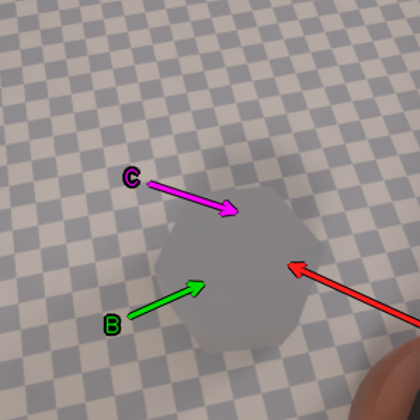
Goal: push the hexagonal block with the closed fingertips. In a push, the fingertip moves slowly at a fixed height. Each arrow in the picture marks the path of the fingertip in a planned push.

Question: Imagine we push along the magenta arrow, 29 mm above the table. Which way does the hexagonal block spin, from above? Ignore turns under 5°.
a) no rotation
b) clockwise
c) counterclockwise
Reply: b
